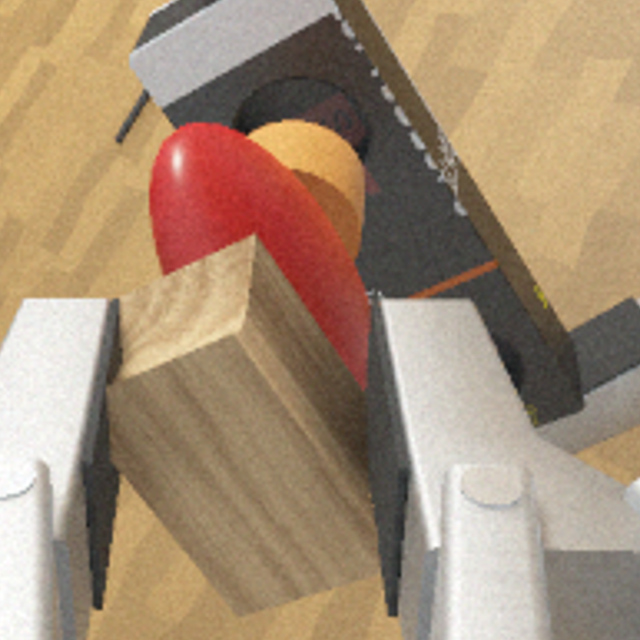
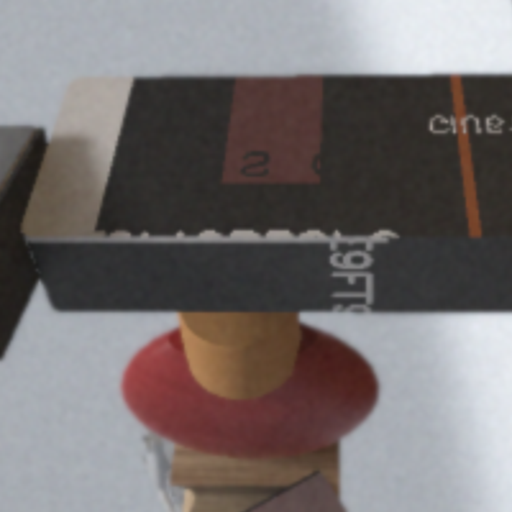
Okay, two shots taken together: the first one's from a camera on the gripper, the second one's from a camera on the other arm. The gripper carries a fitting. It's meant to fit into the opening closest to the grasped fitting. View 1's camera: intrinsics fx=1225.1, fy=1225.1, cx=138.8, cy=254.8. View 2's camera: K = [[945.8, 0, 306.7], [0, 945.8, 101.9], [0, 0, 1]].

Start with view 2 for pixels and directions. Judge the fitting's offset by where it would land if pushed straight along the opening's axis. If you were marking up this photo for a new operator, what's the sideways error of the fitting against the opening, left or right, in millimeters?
Left, 1 mm

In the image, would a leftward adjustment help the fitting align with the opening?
No

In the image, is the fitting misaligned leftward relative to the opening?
Yes

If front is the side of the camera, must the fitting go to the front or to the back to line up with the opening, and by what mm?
To the back, 1 mm.

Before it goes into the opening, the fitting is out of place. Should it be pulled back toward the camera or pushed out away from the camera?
Pushed out
